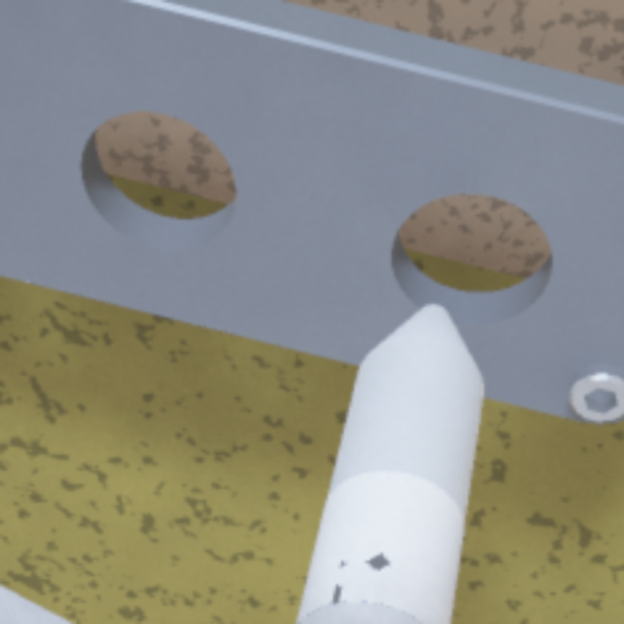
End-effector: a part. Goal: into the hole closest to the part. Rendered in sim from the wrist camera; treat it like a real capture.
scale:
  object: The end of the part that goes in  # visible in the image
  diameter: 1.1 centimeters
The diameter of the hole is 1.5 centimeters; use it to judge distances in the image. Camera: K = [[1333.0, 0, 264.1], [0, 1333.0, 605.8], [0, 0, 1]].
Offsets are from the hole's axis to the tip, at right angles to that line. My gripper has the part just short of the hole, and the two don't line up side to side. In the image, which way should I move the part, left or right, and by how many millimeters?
Right, 2.4 mm
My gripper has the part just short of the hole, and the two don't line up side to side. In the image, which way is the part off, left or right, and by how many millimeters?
Left, 2.4 mm
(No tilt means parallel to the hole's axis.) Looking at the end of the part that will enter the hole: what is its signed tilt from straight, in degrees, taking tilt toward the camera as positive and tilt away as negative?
-3°
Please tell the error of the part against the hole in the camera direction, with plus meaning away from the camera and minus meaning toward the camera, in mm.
+1.2 mm
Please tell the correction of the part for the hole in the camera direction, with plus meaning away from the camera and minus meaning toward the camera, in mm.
-1.2 mm
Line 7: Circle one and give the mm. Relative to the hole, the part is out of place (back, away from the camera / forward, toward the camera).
Back, away from the camera, 1.2 mm
